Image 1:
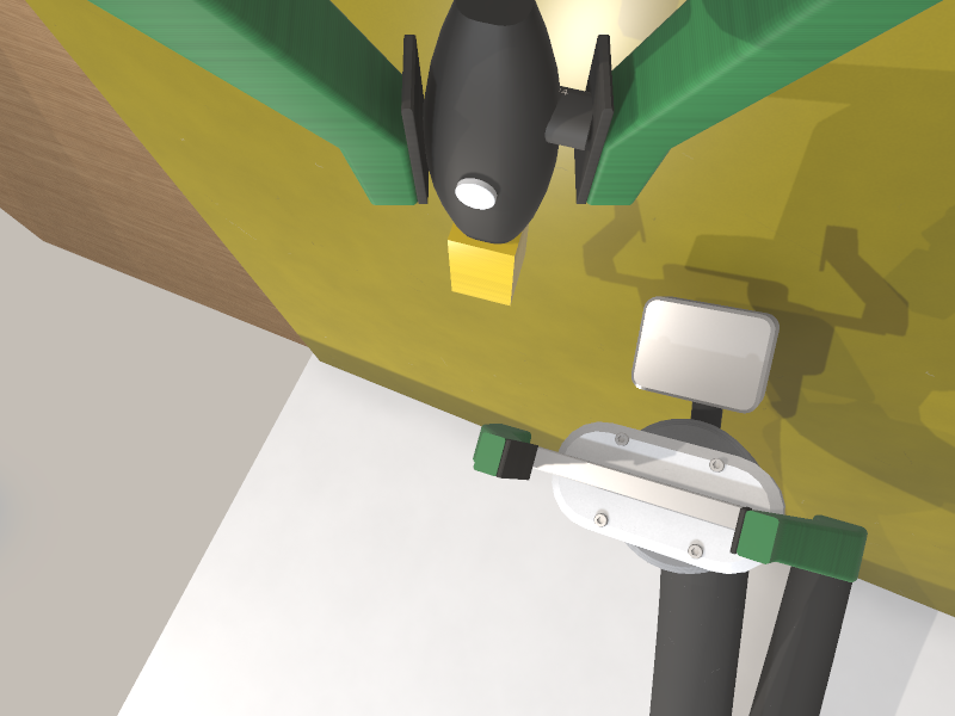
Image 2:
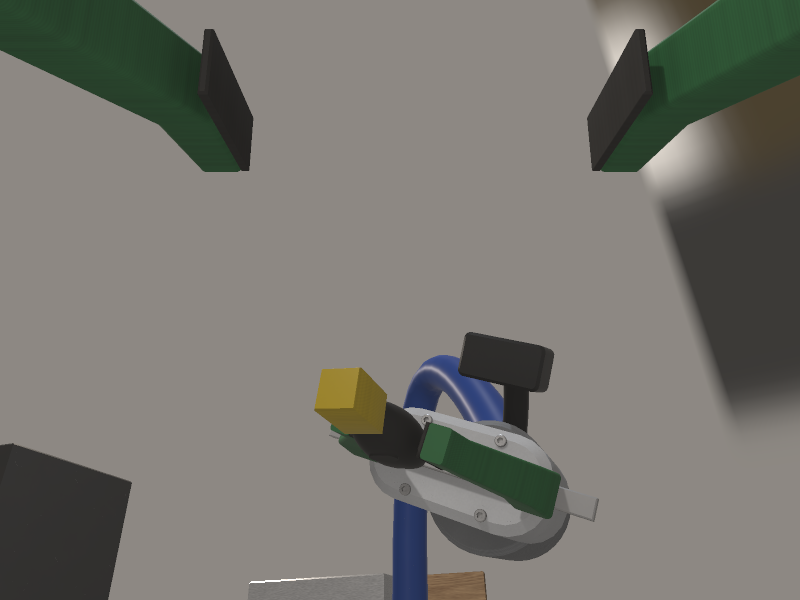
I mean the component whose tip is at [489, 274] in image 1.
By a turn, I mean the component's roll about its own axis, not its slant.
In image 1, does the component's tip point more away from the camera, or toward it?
away
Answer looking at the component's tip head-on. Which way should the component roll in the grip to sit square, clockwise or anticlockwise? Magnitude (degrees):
clockwise, 15.6°
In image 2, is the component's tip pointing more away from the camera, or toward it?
toward
